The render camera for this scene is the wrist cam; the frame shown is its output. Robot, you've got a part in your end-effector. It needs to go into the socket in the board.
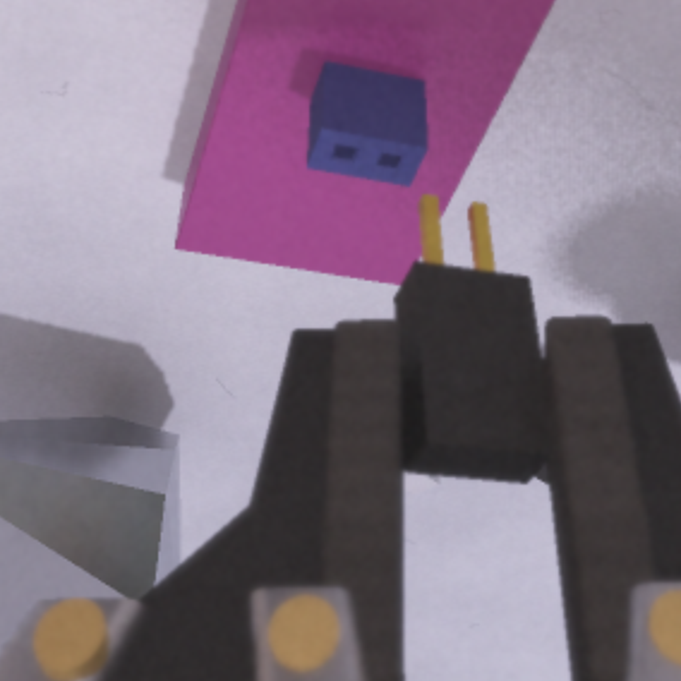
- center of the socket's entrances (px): (367, 158)
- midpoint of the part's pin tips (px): (452, 203)
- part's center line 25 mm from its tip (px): (478, 452)
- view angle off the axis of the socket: 50°
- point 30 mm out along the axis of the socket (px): (366, 417)
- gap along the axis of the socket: 11.6 mm
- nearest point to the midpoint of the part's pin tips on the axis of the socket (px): (366, 246)
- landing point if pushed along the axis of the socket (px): (446, 115)
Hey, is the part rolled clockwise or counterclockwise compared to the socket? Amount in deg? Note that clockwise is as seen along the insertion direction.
clockwise, 1°
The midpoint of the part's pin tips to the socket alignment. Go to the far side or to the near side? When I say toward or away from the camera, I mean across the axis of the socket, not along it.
far side
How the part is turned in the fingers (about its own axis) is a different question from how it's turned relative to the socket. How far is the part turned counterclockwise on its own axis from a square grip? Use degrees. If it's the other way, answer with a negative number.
-19
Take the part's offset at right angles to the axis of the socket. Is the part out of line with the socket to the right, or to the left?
right
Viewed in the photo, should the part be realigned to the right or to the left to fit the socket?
Left
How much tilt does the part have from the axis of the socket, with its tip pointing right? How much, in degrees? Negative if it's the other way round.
-2
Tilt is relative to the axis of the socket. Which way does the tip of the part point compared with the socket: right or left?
Left
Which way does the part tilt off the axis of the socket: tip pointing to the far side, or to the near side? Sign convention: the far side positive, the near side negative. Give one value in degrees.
-2
